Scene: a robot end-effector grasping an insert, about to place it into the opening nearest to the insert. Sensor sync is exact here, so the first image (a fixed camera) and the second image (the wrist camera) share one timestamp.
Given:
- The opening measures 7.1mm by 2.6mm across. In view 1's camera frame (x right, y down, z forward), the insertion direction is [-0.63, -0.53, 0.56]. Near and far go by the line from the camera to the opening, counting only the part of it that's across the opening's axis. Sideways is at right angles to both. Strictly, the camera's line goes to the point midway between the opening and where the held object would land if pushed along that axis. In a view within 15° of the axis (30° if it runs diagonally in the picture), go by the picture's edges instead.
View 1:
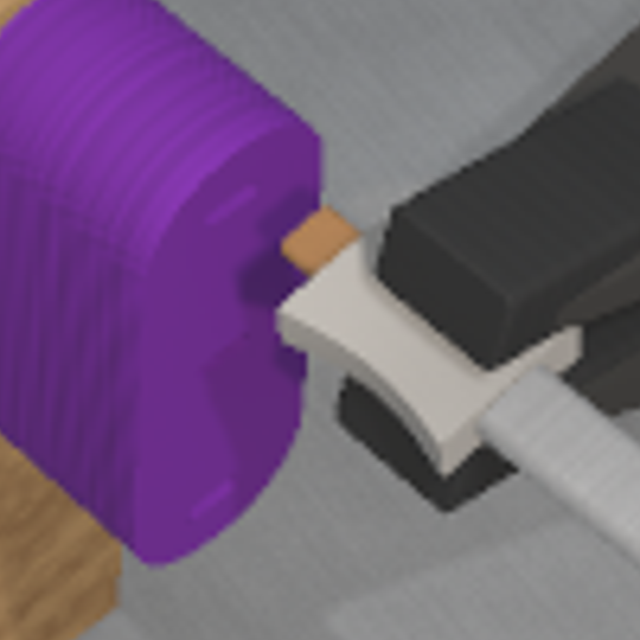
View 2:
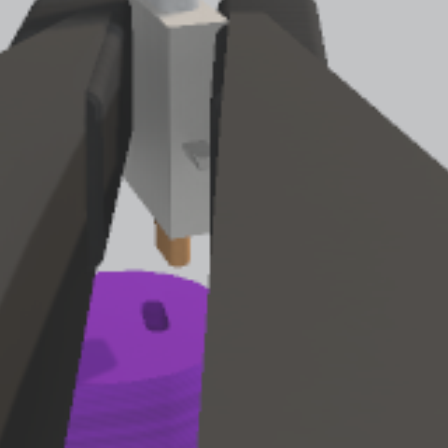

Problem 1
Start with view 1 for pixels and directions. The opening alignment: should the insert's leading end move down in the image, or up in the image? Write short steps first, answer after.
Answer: Tip at [304, 229], opening at [231, 204]
Gap along the axis ≈ 7.7 mm
Pushed straight in, it lands at [247, 182]
Its miss has a component of 26.9 px up in the image
Scale that way ≈ 10.33 px/mm
Offset = 26.9 / 10.33 = 2.6 mm
Final answer: Down
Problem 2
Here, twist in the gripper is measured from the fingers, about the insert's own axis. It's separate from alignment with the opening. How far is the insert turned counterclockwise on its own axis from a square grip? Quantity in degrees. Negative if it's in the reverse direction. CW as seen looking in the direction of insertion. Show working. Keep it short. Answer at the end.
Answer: Across its tip, its midline runs from [279, 250] to [329, 207]
Square in the fingers, that would run from [279, 242] to [328, 215]
So it's rolled about 20° counterclockwise
Final answer: 20
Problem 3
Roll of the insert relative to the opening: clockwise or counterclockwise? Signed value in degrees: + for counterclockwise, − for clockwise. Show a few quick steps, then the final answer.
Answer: Across its tip, its midline runs from [279, 250] to [329, 207]
Matched to the opening, that would run from [279, 247] to [329, 210]
So it's rolled about 9° counterclockwise
Final answer: 9
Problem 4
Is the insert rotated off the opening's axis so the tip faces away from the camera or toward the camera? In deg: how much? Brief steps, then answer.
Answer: Tip at [304, 229]
30 mm back along its center line: [534, 419]
If it were straight, that would be at [534, 419]
The difference has a component of 0.0 px away from the camera
At about 3.98 px/mm, that's 0.0 / 3.98 = 0.0 mm
Its tail end leans asin(0.0 / 30) = 0° that way
Final answer: 0 degrees
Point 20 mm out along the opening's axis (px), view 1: [380, 327]
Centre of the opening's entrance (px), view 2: [154, 315]
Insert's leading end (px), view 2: [172, 253]
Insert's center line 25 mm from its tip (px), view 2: [170, 19]
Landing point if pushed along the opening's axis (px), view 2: [172, 323]
